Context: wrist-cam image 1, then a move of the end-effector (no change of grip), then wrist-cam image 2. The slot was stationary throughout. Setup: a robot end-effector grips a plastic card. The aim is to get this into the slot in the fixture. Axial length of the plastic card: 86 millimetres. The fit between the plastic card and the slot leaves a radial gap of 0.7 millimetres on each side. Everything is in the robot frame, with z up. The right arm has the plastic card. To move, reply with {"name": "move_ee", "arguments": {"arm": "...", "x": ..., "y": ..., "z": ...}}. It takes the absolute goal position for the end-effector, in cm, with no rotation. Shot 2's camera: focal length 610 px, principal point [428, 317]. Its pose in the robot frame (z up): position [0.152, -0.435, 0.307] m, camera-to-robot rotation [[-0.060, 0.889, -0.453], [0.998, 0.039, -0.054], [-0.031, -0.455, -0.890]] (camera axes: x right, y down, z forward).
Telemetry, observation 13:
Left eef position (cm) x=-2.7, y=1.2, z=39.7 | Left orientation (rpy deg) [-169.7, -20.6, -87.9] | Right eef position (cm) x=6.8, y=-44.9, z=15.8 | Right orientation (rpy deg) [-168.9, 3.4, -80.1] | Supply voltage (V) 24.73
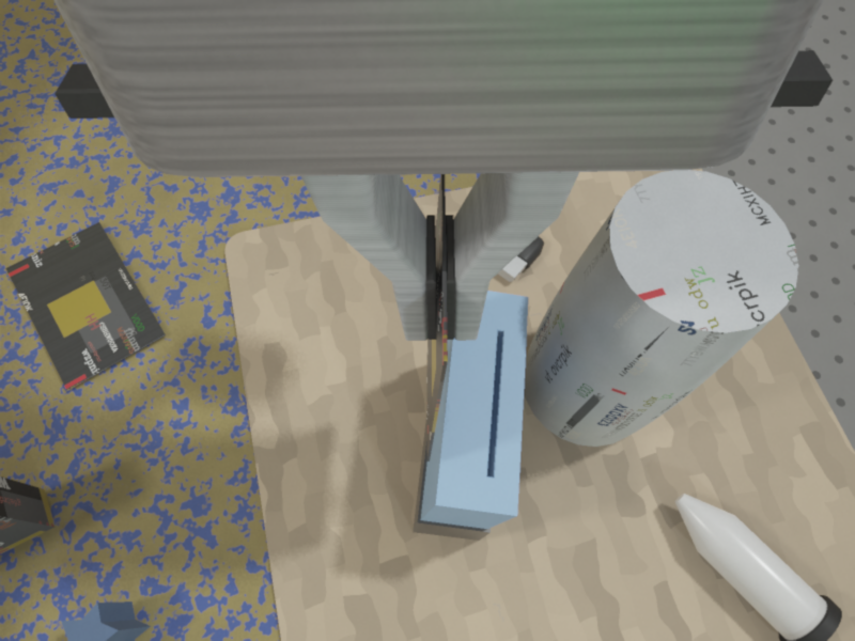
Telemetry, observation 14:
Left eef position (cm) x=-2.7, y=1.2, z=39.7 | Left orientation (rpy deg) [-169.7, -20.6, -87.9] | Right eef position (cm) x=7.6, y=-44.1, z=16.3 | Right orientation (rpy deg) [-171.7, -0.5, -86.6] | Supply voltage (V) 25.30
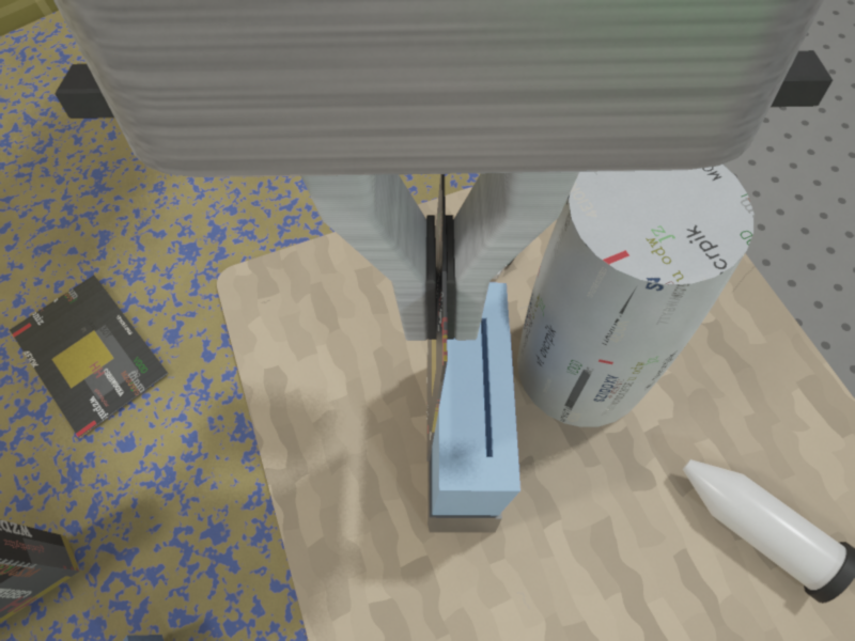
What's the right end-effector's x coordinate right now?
7.6
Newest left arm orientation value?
[-169.7, -20.6, -87.9]
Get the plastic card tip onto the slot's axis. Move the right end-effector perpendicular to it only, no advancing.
{"name": "move_ee", "arguments": {"arm": "right", "x": 7.0, "y": -41.9, "z": 16.1}}
